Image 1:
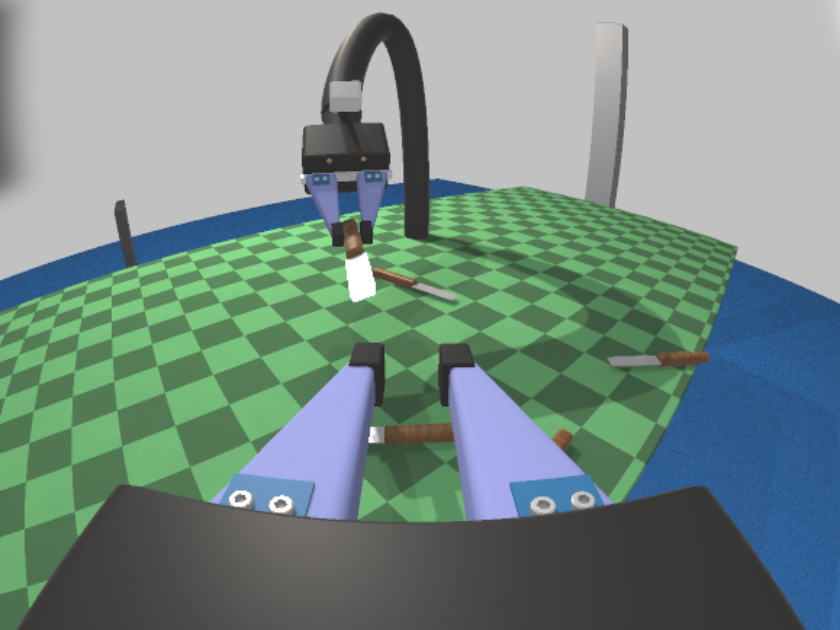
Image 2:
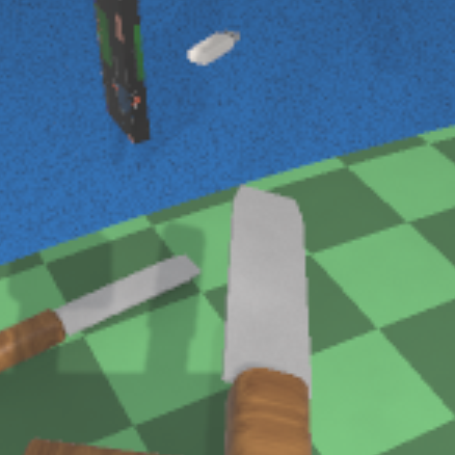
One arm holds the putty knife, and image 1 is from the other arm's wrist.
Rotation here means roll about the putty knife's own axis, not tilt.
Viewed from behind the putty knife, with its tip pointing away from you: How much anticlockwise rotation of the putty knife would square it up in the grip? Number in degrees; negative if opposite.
19
